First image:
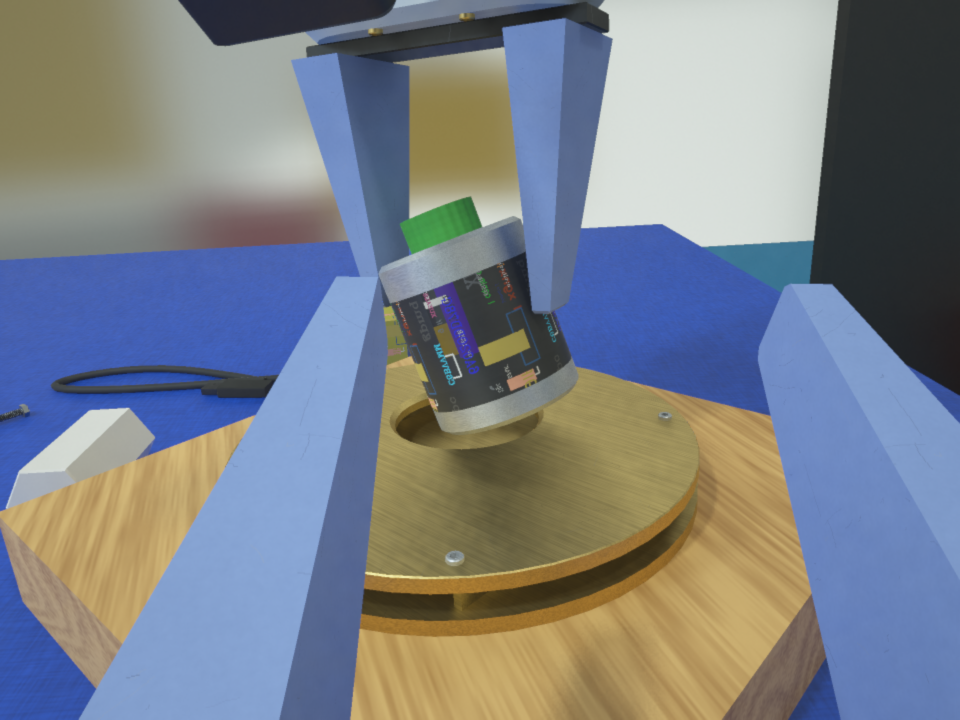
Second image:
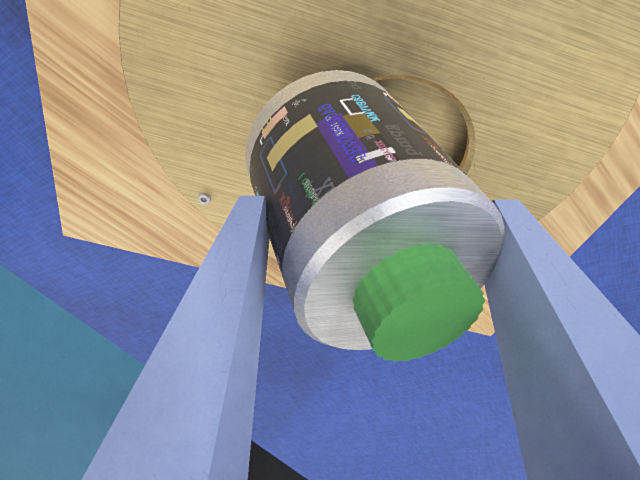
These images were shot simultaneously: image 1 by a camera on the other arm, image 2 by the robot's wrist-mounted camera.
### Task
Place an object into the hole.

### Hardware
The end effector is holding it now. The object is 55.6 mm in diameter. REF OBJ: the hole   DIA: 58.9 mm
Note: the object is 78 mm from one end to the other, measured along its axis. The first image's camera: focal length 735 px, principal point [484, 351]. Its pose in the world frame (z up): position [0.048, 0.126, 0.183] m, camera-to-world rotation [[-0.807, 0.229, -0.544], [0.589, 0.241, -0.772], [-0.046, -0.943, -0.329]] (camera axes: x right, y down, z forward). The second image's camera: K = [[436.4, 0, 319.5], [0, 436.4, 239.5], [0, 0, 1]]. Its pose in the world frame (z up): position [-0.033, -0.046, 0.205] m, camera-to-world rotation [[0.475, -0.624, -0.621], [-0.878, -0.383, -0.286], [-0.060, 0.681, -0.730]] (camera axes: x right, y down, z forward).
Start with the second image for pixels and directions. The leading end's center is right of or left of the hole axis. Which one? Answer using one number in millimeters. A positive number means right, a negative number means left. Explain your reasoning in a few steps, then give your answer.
Leading end at [323, 147], hole at [389, 156]
Gap along the axis ≈ 11.7 mm
Pushed straight in, it lands at [325, 130]
Its miss has a component of 63.9 px left
Scale that way ≈ 2.69 px/mm
Offset = 63.9 / 2.69 = 23.8 mm
=> -23.8

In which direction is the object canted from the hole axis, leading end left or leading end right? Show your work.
Leading end at [323, 147]
50 mm back along its center line: [380, 243]
If it were straight, that would be at [313, 247]
The difference has a component of 66.7 px right
At about 3.76 px/mm, that's 66.7 / 3.76 = 17.7 mm
Its rear end leans asin(17.7 / 50) = 21° that way, so its leading end points left
=> Left

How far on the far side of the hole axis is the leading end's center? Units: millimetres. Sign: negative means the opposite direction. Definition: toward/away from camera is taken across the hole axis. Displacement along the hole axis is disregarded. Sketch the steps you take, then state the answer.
The second image: leading end at [323, 147], hole at [389, 156]
The first image: leading end at [510, 405], hole at [466, 414]
Let g be the gap along the axis, d the offset away from the second image's camera, and s the offset to the right in the second image
s ≈ -23.8 mm
In the second image it looks -6.1 mm out along the axis: 0.54 g + 0.84 d + 0.11 s = -6.1
In the first image it looks 2.4 mm out along the axis: 0.91 g + 0.37 d + 0.17 s = 2.4
Solving: g = 11.9 mm, d = -11.8 mm
=> -11.8

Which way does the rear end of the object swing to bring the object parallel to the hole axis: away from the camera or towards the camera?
Towards
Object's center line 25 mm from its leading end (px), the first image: [487, 344]
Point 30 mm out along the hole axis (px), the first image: [462, 344]
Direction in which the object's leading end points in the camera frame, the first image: [0.36, 0.92, 0.15]
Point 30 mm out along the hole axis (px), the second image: [394, 205]
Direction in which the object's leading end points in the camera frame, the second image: [-0.30, -0.66, 0.69]
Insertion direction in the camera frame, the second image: [0.06, -0.68, 0.73]
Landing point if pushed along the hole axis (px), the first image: [511, 433]

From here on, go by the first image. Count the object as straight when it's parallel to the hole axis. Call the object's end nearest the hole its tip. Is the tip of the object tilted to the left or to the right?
The tip is tilted to the right.

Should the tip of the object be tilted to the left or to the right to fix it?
The tip should be tilted to the left.
